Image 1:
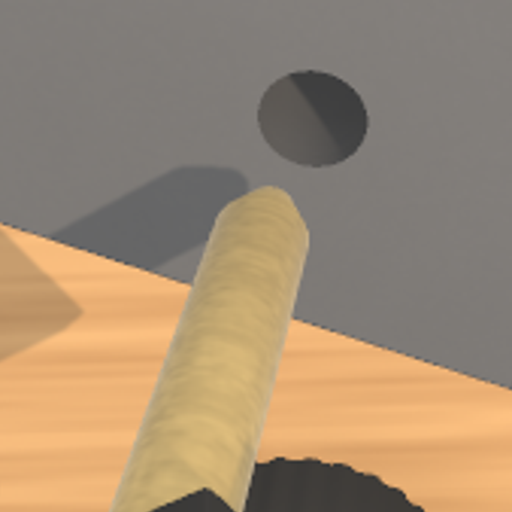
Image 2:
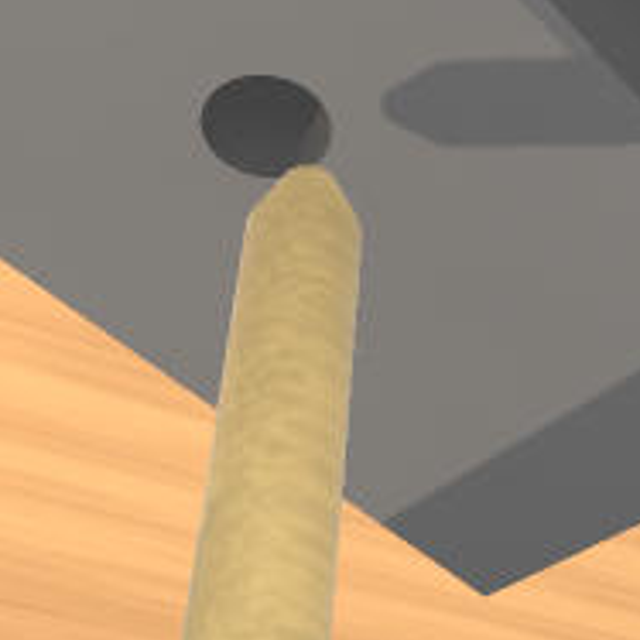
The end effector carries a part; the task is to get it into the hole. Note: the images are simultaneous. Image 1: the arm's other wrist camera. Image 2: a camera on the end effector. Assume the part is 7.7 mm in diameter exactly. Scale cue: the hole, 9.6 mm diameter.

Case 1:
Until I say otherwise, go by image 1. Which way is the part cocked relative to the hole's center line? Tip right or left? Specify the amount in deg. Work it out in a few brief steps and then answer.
Tip at [270, 206]
30 mm back along its center line: [193, 459]
If it were straight, that would be at [205, 470]
The difference has a component of 14.7 px left
At about 15.86 px/mm, that's 14.7 / 15.86 = 0.9 mm
Its back end leans asin(0.9 / 30) = 2° that way, so its tip points right
=> 2° right
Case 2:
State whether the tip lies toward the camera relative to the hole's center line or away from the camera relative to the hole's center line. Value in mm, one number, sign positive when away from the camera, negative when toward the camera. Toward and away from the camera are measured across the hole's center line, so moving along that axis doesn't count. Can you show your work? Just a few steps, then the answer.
Image 1: tip at [270, 206], hole at [312, 119]
Image 2: tip at [309, 186], hole at [266, 128]
Let g be the gap along the axis, d the offset away from image 1's camera, and s the offset to the right in image 1
s ≈ -1.8 mm
In image 1 it looks 7.6 mm out along the axis: 0.51 g + 0.86 d + 0.01 s = 7.6
In image 2 it looks 3.4 mm out along the axis: 0.63 g - 0.67 d - 0.4 s = 3.4
Solving: g = 8.4 mm, d = 3.9 mm
=> 3.9
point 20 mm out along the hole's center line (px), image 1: [282, 257]
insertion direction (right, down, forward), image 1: [0.07, -0.54, 0.84]
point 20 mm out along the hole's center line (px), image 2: [232, 323]
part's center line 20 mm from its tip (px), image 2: [283, 415]
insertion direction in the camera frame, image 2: [-0.01, -0.69, 0.72]
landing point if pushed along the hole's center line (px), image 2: [319, 111]
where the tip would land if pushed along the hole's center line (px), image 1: [284, 152]
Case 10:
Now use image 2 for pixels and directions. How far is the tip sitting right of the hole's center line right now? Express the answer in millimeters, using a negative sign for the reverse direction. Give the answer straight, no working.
3.6
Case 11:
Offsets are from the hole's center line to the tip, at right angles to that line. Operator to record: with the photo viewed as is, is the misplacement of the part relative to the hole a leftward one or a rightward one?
Rightward
